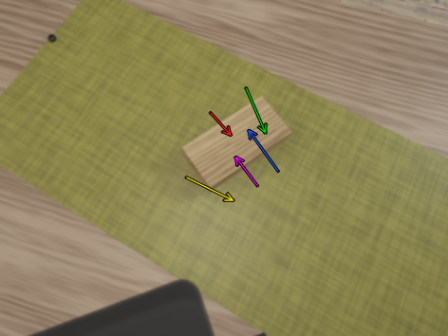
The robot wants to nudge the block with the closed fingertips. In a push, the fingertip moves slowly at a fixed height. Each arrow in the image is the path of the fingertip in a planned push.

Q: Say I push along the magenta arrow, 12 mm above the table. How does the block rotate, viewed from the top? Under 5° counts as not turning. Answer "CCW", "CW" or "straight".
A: CW
